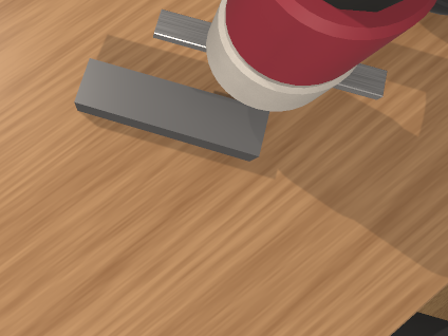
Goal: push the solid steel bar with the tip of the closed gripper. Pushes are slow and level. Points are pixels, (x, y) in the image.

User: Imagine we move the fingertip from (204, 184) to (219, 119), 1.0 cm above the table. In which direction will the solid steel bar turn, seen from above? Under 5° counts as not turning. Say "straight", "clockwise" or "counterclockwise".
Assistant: counterclockwise
